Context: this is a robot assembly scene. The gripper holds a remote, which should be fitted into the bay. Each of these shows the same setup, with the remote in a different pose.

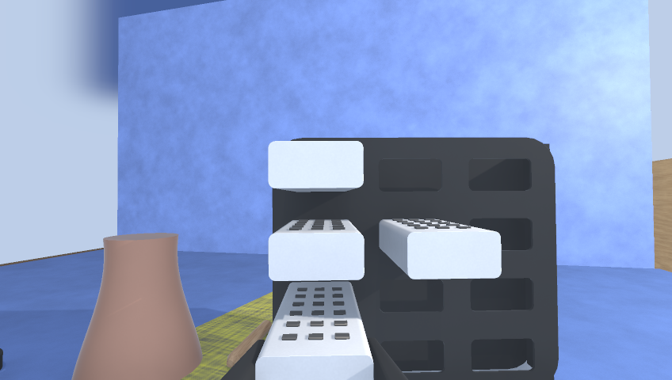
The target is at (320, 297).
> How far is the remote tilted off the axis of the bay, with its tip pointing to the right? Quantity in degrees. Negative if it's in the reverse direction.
0
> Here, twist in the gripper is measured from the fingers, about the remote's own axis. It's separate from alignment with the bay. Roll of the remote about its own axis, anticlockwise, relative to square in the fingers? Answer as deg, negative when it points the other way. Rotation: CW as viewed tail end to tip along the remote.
0
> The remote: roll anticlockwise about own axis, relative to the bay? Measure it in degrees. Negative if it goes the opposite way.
0
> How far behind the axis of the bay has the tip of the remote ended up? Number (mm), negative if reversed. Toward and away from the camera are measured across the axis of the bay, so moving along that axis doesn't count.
0.0
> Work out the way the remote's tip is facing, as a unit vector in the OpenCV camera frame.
[-0.03, 0.02, 1.00]

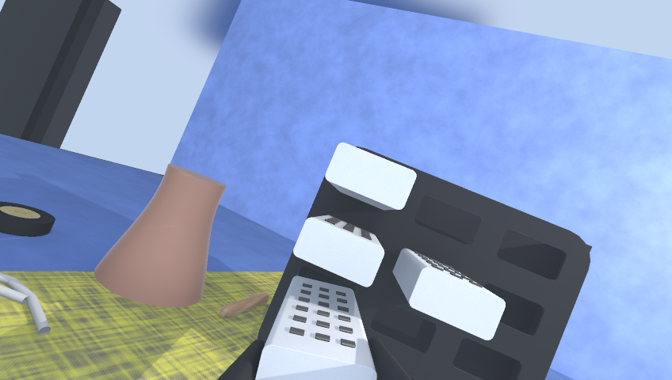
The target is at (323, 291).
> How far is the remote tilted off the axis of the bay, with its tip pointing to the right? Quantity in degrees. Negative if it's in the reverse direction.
-6
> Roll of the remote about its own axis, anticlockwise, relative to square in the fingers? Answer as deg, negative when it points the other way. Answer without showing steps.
-14
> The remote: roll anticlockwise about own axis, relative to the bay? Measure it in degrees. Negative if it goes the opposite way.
9
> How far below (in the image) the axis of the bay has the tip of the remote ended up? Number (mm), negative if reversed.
0.1
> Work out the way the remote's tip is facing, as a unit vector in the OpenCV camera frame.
[-0.03, 0.02, 1.00]

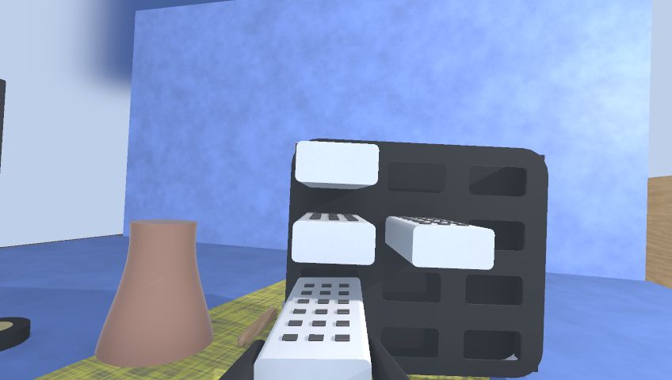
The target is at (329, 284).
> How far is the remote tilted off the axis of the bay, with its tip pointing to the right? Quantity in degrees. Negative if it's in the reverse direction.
3
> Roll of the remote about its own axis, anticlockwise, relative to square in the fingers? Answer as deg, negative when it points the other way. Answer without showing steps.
0
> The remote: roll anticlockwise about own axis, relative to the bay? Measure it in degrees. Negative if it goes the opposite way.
3
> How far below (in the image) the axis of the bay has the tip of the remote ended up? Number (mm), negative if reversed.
0.0
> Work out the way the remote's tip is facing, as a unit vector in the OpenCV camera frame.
[0.03, -0.02, 1.00]

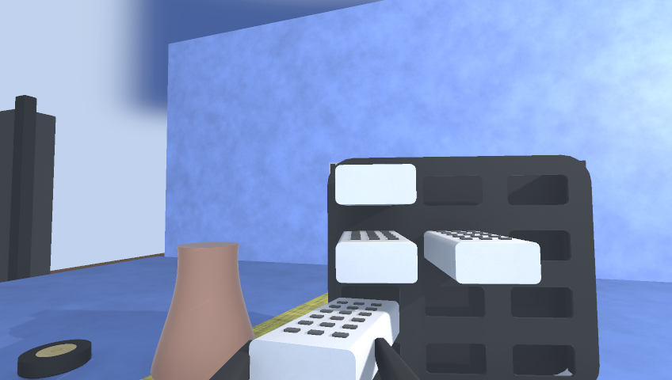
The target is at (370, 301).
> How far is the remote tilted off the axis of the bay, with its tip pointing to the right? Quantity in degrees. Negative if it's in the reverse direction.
14
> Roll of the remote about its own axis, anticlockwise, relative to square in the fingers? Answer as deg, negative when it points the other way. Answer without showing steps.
-1
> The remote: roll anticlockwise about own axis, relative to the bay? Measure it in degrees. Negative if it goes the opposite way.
0
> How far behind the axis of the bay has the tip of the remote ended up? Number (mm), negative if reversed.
0.6
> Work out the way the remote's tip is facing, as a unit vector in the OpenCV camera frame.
[0.31, 0.15, 0.94]

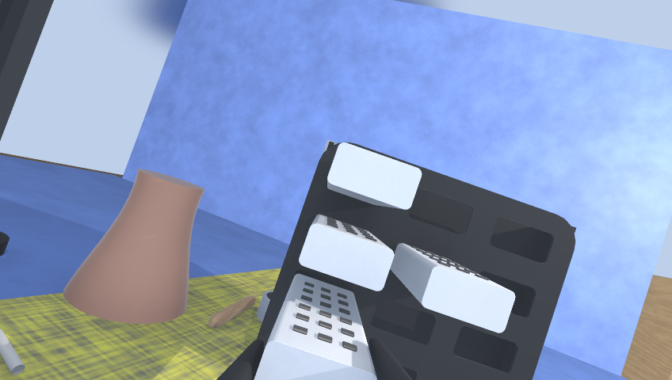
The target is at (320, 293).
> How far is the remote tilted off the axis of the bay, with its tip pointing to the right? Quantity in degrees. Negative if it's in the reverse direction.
0
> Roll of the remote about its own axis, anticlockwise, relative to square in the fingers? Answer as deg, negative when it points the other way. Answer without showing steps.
-20
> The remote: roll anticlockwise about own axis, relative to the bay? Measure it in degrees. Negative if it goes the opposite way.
0
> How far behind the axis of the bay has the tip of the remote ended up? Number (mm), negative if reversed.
0.0
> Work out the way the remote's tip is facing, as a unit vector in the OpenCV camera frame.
[-0.03, 0.02, 1.00]

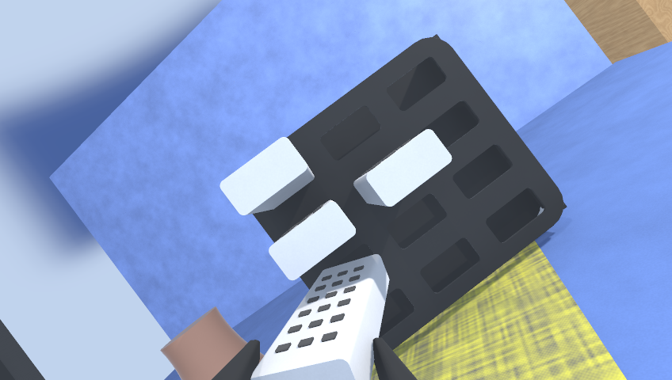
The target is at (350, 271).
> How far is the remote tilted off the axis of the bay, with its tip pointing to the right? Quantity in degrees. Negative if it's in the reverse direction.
14
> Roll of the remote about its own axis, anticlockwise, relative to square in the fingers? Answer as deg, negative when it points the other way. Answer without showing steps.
22
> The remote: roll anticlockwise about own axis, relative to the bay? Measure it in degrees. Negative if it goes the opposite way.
-16
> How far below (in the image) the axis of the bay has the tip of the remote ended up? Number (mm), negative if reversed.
-2.0
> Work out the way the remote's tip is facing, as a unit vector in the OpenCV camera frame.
[0.23, -0.16, 0.96]

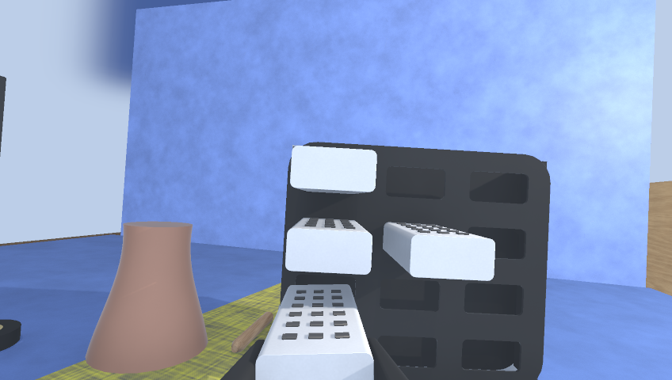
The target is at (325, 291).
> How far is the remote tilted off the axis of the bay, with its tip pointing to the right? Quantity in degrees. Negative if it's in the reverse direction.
0
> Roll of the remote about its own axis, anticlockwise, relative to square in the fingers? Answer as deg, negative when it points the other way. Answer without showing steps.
0
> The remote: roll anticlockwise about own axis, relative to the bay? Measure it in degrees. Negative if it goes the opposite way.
4
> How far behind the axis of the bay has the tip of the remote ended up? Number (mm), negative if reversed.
1.4
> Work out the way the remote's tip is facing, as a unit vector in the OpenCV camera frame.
[-0.03, 0.04, 1.00]

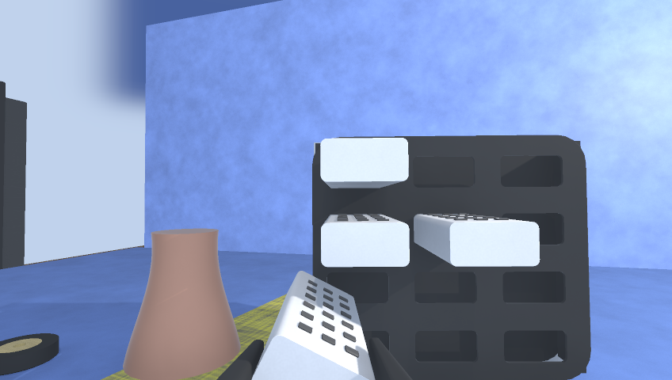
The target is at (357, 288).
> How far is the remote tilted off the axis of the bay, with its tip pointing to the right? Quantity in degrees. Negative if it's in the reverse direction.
-2
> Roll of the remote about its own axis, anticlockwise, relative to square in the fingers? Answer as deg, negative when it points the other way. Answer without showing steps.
-28
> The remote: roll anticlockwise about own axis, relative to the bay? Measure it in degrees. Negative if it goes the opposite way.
-28
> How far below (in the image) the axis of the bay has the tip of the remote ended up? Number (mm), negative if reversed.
2.6
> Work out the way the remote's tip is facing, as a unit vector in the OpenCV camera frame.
[-0.03, 0.02, 1.00]
